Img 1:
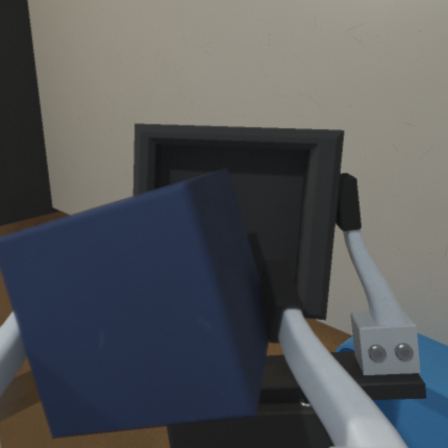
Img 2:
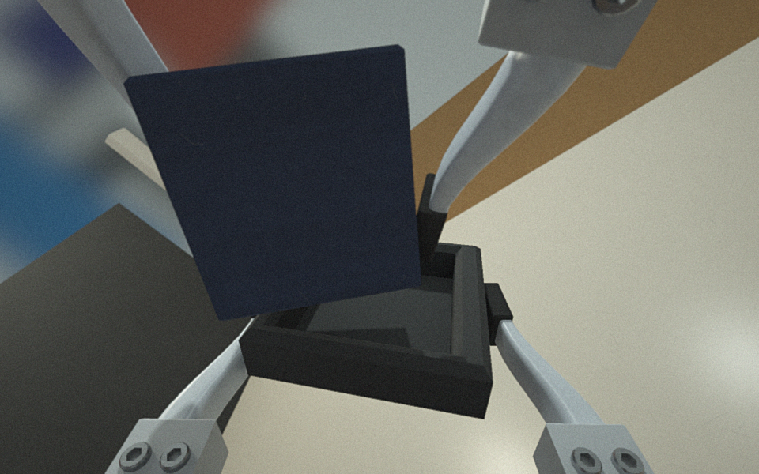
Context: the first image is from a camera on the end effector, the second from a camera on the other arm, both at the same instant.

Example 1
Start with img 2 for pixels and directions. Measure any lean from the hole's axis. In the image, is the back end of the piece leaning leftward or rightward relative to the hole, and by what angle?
Leftward, 6°

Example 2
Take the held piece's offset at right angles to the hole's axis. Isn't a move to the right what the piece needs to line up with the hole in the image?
Yes

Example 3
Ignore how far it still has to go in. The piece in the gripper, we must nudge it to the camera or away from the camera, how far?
Away from the camera, 6 mm.

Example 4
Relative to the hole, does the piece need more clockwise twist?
Yes.

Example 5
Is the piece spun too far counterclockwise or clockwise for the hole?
Counterclockwise

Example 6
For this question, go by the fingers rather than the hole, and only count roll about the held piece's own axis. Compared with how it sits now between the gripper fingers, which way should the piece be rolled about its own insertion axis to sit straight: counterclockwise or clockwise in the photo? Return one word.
clockwise

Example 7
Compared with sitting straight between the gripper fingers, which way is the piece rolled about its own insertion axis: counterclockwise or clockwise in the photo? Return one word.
counterclockwise

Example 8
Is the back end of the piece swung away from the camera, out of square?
Yes

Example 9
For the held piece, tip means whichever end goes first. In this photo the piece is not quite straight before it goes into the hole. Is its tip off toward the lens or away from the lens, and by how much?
Toward the lens, 4°

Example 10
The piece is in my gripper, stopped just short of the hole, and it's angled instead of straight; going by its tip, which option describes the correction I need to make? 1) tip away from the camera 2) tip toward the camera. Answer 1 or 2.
1
